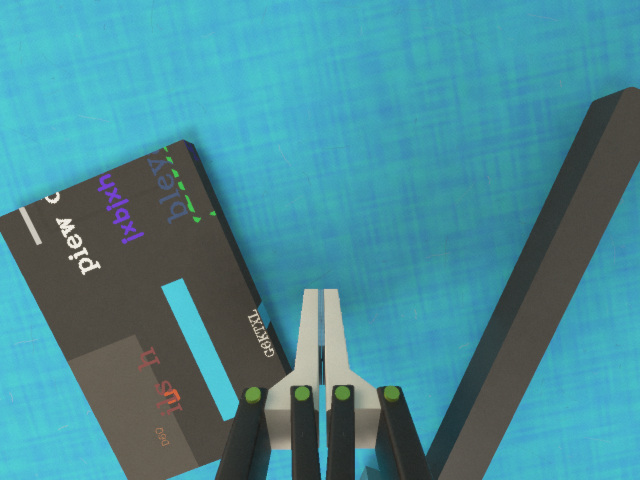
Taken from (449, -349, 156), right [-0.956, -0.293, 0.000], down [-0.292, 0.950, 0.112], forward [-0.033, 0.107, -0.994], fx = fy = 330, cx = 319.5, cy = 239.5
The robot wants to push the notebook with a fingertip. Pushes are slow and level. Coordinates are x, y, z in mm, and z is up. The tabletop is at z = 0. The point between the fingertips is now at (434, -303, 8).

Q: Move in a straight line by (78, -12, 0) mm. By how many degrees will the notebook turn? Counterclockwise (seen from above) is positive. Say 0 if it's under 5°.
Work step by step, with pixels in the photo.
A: The push goes from (321, 308) to (164, 235).
In the photo, it goes mostly left.
The center of mass is at (163, 321).
The push's line passes above the center of mass.
Pushing left, above the center of mass, turns it counterclockwise.
Answer: 22
